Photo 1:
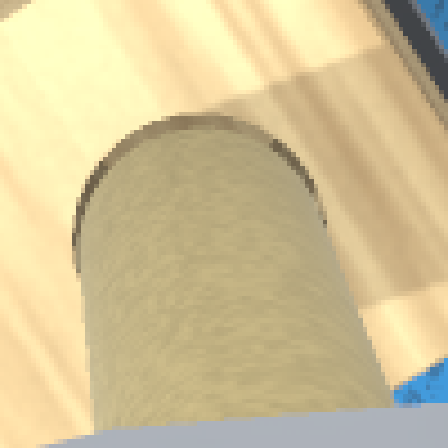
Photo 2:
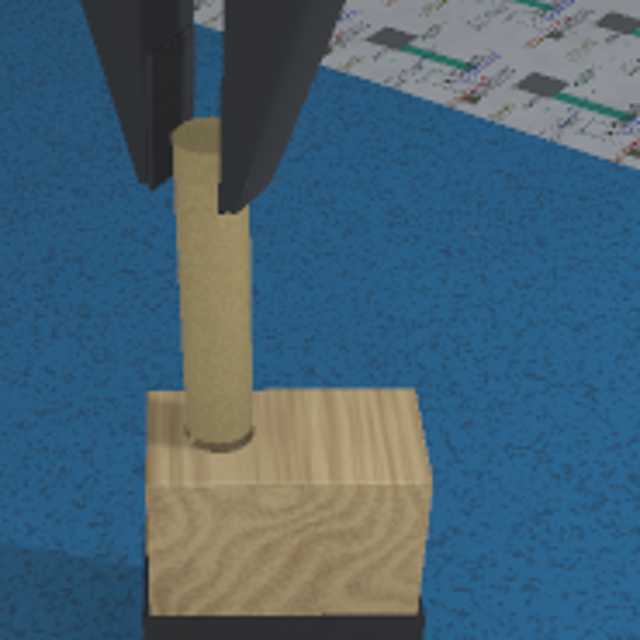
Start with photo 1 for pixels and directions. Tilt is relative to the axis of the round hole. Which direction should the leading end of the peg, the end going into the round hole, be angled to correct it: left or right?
right

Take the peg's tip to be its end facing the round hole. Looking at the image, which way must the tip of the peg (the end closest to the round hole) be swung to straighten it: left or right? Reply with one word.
right

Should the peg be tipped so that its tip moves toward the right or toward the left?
Its tip should move toward the right.
